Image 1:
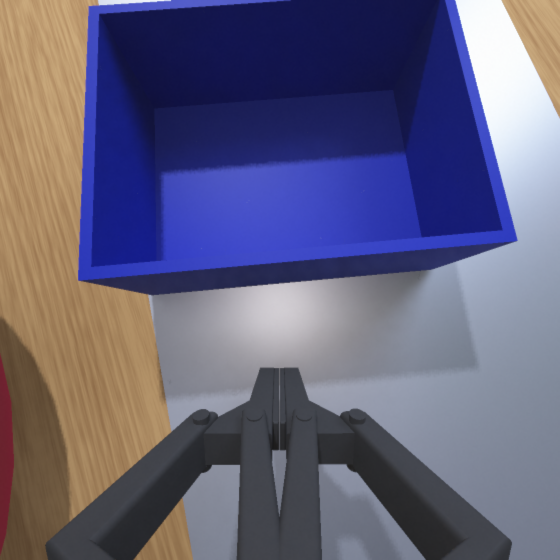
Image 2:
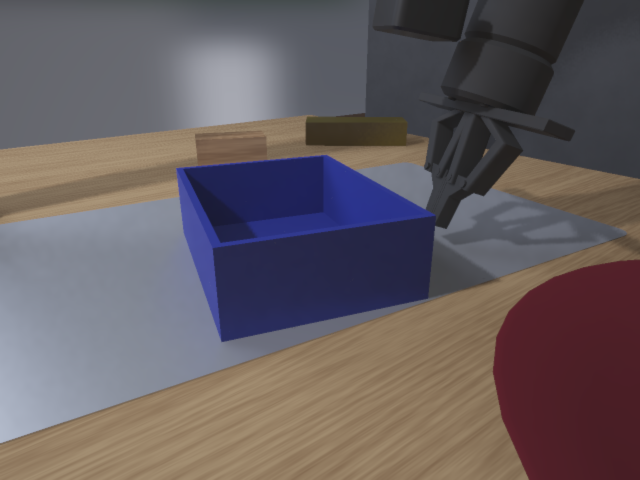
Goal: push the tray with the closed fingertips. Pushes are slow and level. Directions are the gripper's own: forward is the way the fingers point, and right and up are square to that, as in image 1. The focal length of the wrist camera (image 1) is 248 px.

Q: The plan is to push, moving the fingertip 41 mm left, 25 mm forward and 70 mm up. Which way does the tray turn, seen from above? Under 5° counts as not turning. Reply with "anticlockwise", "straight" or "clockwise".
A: clockwise

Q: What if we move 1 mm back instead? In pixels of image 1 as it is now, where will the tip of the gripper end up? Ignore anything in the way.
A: (279, 380)
